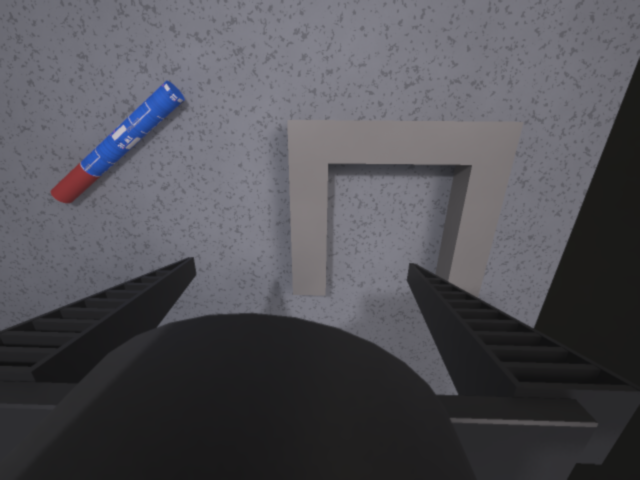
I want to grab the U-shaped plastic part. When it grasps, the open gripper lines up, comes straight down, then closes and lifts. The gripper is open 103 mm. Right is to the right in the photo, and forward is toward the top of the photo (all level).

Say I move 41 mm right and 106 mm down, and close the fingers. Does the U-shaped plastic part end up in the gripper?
No.
